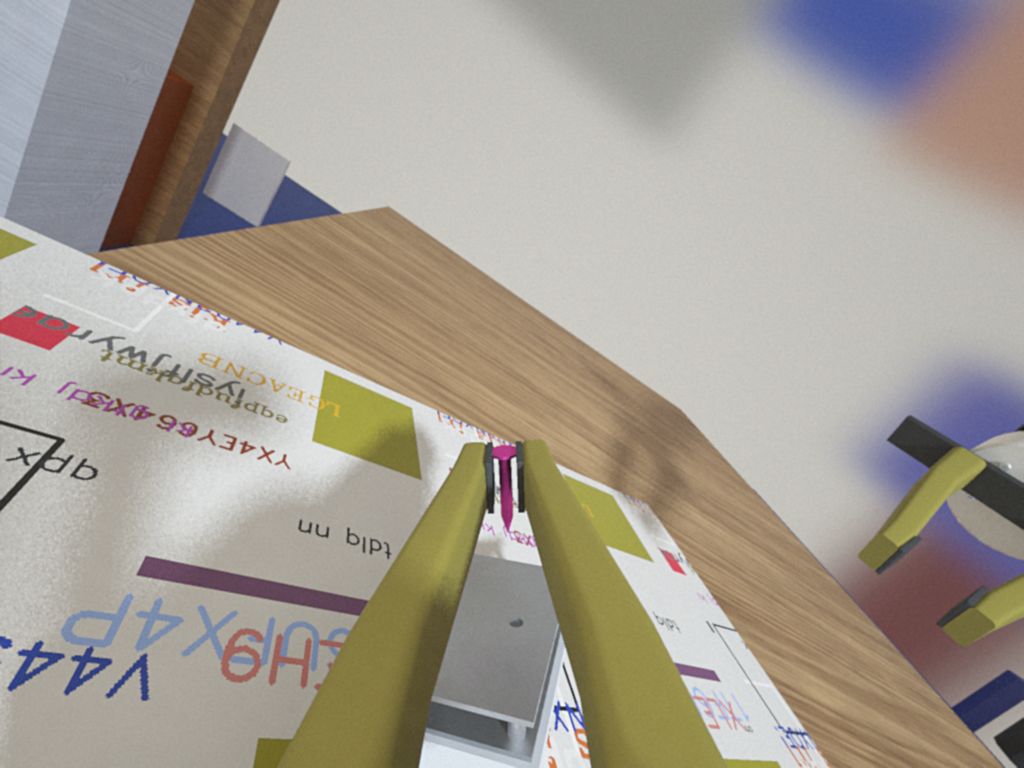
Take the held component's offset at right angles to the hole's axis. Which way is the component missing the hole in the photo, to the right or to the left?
It's missing it to the left.
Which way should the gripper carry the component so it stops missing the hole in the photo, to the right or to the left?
It should carry it to the right.
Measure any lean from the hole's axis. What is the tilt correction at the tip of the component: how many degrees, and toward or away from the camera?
6° toward the camera
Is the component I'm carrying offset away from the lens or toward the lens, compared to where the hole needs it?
It's offset away from the lens.
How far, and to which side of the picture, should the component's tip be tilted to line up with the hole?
4° to the left
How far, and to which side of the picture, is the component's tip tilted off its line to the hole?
4° to the right
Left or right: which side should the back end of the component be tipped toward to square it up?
Right
